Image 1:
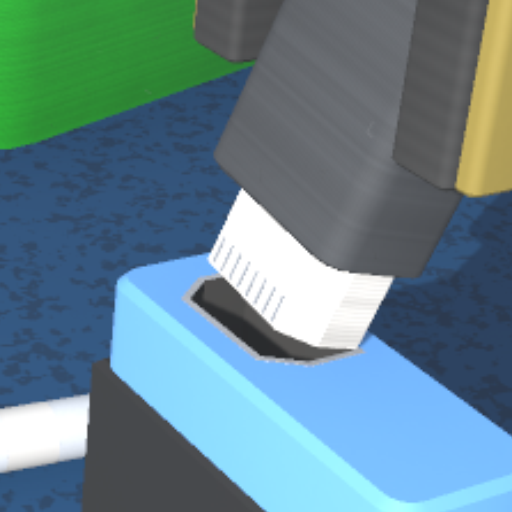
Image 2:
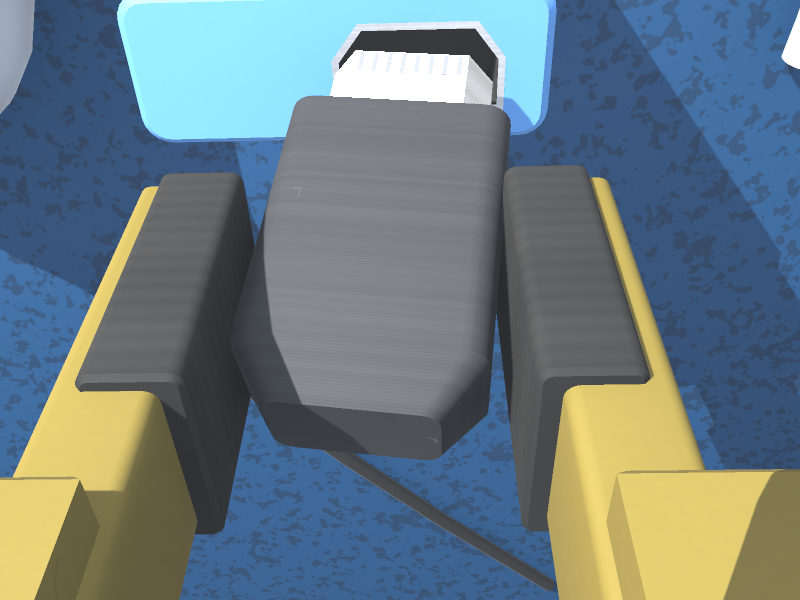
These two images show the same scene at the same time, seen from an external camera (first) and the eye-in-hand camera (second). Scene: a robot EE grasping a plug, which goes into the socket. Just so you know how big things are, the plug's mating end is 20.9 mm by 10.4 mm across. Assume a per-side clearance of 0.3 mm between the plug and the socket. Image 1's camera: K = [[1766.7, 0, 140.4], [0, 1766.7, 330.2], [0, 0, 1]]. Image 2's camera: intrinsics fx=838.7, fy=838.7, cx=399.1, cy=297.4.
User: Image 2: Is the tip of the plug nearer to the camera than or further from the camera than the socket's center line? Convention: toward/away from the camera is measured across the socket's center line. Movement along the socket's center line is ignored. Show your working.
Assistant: Image 2: leading end at [413, 83], socket at [418, 69]
Image 1: leading end at [273, 298], socket at [262, 318]
Let g be the gap along the axis, d the offset away from image 2's camera, and s the offset to the right in image 2
s ≈ -0.7 mm
In image 2 it looks 1.8 mm out along the axis: 0.42 g + 0.91 d + 0.01 s = 1.8
In image 1 it looks 2.5 mm out along the axis: 0.88 g + 0.29 d + 0.37 s = 2.5
Solving: g = 2.9 mm, d = 0.6 mm
So: further
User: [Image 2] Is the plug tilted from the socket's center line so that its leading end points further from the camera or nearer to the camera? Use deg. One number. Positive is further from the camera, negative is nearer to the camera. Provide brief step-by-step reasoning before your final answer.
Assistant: Leading end at [413, 83]
50 mm back along its center line: [354, 426]
If it were straight, that would be at [415, 338]
The difference has a component of 106.8 px further from the camera
At about 7.52 px/mm, that's 106.8 / 7.52 = 14.2 mm
Its back end leans asin(14.2 / 50) = 16° that way, so its leading end points nearer to the camera
So: -16
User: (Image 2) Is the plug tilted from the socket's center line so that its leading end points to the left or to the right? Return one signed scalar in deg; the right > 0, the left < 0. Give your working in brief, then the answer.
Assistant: Leading end at [413, 83]
50 mm back along its center line: [354, 426]
If it were straight, that would be at [415, 338]
The difference has a component of 66.6 px to the left
At about 10.69 px/mm, that's 66.6 / 10.69 = 6.2 mm
Its back end leans asin(6.2 / 50) = 7° that way, so its leading end points to the right
So: +7
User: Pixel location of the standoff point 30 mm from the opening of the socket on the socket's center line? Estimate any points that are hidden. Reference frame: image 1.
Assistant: [293, 78]
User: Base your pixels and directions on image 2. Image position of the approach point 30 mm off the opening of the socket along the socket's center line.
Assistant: [420, 189]
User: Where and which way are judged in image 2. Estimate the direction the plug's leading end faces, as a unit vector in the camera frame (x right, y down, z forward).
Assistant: [0.13, -0.83, 0.55]
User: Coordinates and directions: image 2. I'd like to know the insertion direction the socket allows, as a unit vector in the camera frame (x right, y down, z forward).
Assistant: [0.01, -0.64, 0.77]
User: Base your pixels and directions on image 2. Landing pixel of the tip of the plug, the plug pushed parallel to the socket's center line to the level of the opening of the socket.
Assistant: [413, 73]
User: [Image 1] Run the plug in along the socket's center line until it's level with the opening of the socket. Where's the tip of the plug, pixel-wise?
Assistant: [270, 319]
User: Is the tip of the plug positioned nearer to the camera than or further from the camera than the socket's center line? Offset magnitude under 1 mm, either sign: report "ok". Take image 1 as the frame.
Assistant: ok
